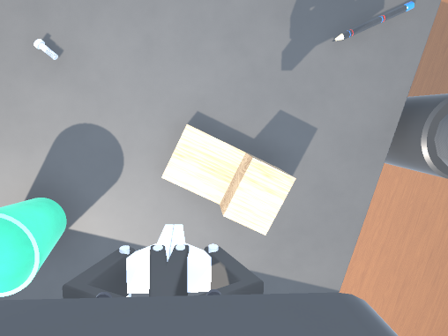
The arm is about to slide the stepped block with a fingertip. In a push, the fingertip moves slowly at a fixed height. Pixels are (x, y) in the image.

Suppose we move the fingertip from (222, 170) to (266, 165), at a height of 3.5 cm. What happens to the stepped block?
It slides, and turns clockwise by about 20° (seen from above).

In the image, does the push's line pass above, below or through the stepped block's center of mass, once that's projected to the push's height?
Above it

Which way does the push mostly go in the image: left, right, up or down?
right
